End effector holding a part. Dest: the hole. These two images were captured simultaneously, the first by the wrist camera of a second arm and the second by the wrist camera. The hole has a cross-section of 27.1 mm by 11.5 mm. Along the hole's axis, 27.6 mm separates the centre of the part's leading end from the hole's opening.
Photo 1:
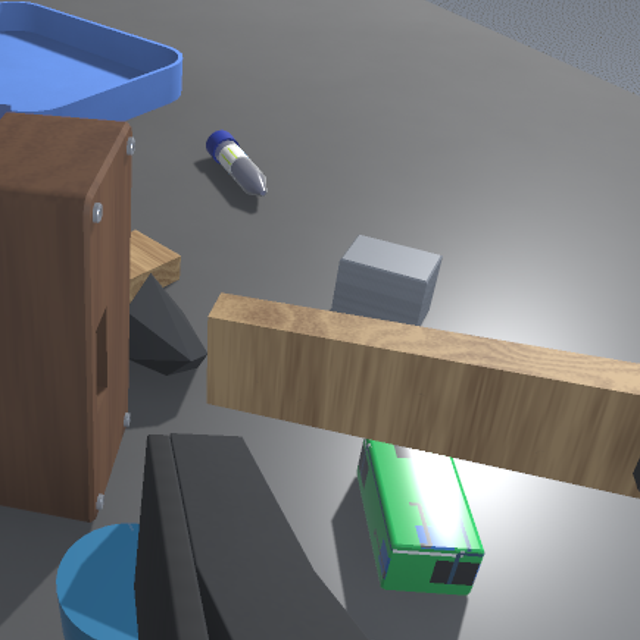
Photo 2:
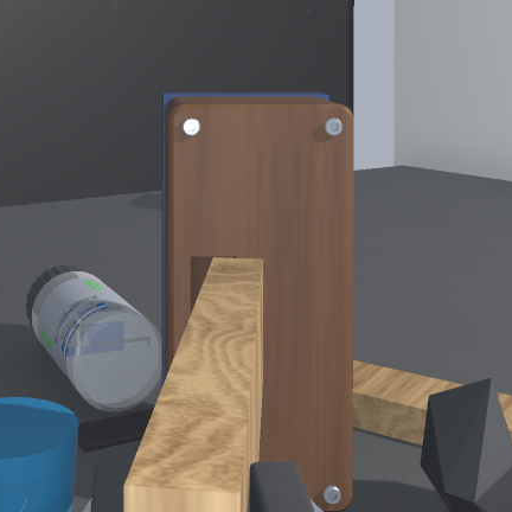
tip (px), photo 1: (213, 348)
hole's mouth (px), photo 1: (101, 360)
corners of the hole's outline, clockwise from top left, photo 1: (106, 304), (107, 387), (96, 415), (95, 331)
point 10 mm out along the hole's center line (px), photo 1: (140, 366)
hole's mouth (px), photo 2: (213, 310)
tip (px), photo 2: (238, 319)
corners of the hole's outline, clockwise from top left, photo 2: (190, 256), (236, 256), (236, 364), (190, 364)
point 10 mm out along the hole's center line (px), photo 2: (216, 323)
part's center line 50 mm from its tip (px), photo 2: (224, 395)
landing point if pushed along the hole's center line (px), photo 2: (225, 285)
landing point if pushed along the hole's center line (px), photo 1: (104, 333)
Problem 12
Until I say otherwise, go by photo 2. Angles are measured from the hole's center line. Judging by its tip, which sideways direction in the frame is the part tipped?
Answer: Right
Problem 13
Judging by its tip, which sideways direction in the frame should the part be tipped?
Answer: Left
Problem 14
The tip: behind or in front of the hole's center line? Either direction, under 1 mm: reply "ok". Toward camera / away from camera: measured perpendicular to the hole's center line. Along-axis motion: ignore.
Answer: in front
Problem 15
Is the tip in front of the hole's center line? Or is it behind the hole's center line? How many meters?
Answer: in front, 0.0051 m
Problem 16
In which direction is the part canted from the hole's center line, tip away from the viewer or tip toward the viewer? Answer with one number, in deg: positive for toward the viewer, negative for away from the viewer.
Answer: -6
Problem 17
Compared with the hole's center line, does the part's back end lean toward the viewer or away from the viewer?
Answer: toward
